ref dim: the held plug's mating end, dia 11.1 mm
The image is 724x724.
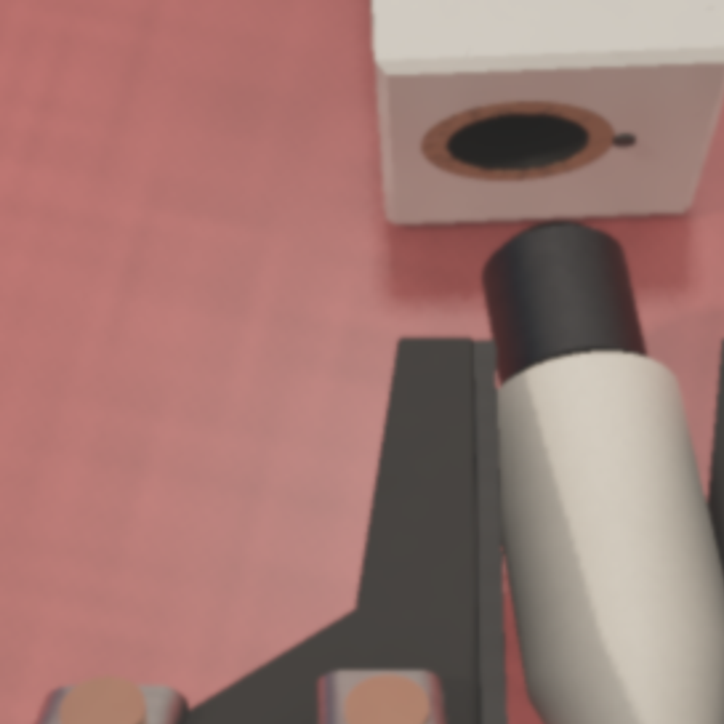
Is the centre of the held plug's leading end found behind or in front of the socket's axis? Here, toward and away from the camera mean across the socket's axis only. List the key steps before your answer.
Tip at (549, 251), socket at (517, 142)
Gap along the axis ≈ 11.8 mm
Pushed straight in, it lands at (540, 110)
Its miss has a component of 30.1 px toward the viewer
Scale that way ≈ 5.16 px/mm
Offset = 30.1 / 5.16 = 5.8 mm
Answer: in front
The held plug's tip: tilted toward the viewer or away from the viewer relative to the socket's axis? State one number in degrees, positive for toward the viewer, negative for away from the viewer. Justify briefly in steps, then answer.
If it were straight, the held plug would be seen about 69° from end-on
It's seen about 55° from end-on
Its tail end leans 69 - 55 = 14° toward the viewer, so its tip points away from the viewer
Answer: -14
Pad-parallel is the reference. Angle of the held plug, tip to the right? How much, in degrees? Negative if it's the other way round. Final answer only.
-7
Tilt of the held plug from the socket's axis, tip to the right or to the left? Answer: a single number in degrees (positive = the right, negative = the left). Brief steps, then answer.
Tip at (549, 251)
30 mm back along its center line: (620, 608)
If it were straight, that would be at (576, 644)
The difference has a component of 44.5 px to the right
At about 14.39 px/mm, that's 44.5 / 14.39 = 3.1 mm
Its tail end leans asin(3.1 / 30) = 6° that way, so its tip points to the left
Answer: -6
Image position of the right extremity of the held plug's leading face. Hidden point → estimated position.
(599, 243)
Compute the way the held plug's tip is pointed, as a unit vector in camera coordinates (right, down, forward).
[-0.14, -0.82, 0.56]
